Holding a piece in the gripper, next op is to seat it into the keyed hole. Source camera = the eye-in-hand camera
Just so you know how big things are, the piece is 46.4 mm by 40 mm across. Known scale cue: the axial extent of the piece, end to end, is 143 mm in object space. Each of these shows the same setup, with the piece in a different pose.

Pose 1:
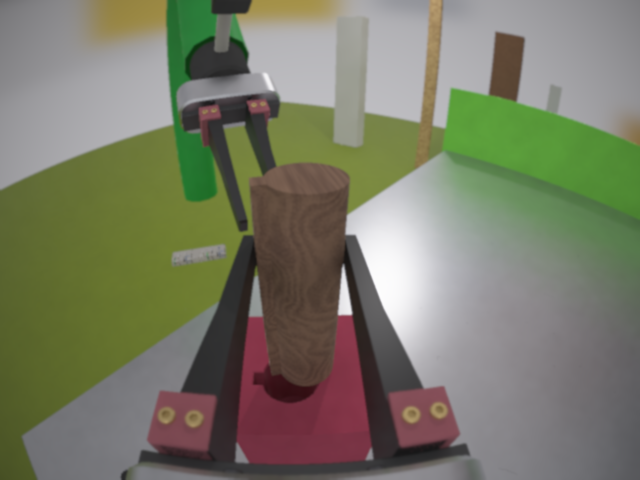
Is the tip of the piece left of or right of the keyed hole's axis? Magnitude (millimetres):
12.0 mm right
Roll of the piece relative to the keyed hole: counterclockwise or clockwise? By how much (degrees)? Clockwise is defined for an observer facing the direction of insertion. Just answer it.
12.6° counterclockwise
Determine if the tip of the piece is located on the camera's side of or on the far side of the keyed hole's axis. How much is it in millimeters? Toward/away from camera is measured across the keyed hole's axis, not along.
11.8 mm to the far side
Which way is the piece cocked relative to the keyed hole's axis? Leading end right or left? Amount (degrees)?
0.9° left

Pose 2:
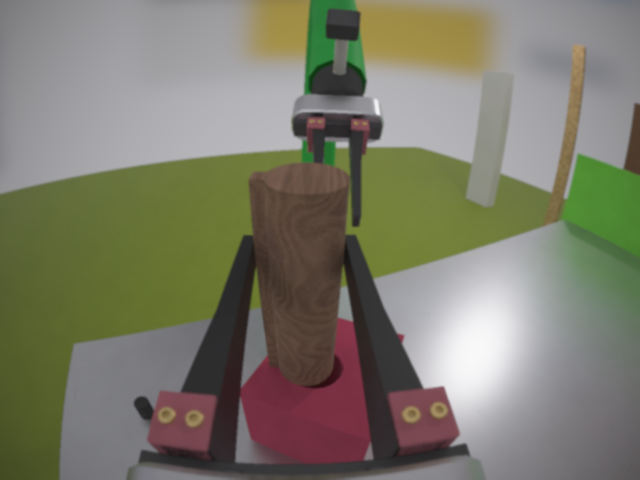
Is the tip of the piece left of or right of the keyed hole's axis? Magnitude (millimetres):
6.6 mm left
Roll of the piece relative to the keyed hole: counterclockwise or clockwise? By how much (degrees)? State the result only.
22.0° counterclockwise
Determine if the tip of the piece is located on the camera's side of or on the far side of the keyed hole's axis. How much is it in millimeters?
0.7 mm to the far side
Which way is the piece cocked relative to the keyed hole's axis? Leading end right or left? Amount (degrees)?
0.6° right

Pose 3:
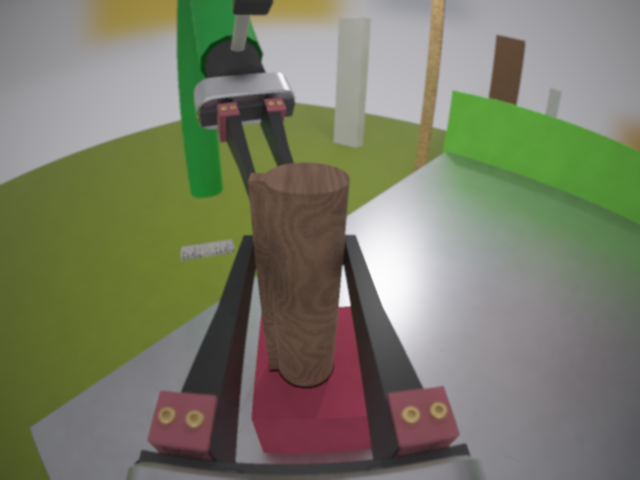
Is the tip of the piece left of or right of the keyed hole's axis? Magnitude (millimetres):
0.0 mm
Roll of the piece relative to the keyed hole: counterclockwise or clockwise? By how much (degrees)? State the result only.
0.0°
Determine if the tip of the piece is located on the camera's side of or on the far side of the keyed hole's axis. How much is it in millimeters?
0.0 mm
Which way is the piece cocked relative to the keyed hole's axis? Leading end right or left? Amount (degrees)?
0.0°

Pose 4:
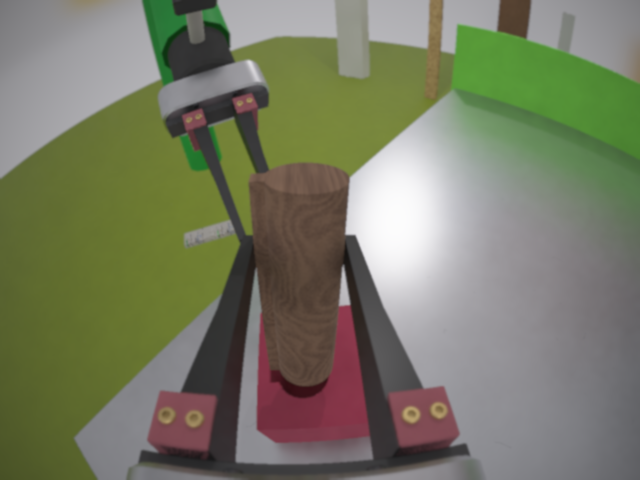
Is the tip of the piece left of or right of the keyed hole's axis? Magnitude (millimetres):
4.6 mm right
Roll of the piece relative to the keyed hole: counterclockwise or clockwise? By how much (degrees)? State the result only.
1.7° counterclockwise
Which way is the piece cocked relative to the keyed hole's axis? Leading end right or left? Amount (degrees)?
9.7° left

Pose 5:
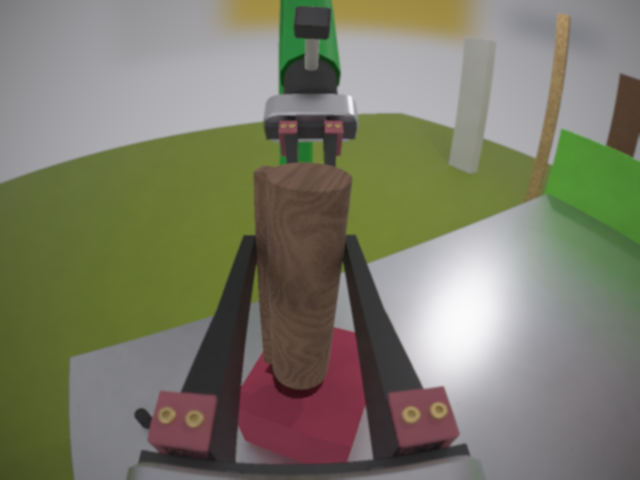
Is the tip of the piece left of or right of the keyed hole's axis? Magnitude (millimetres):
2.2 mm right
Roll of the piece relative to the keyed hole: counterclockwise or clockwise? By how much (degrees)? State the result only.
4.2° counterclockwise
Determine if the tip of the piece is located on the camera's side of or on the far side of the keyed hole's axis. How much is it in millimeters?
5.8 mm to the camera's side
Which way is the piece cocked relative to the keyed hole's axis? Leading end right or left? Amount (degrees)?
2.6° left
